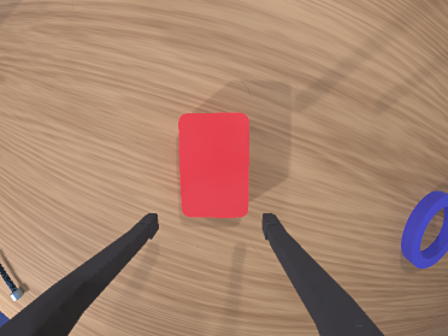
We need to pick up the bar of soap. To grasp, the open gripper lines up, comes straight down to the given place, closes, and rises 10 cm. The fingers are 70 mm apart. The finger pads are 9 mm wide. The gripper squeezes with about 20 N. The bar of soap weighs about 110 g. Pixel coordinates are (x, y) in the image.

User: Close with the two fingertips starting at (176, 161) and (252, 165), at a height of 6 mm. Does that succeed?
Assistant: Yes
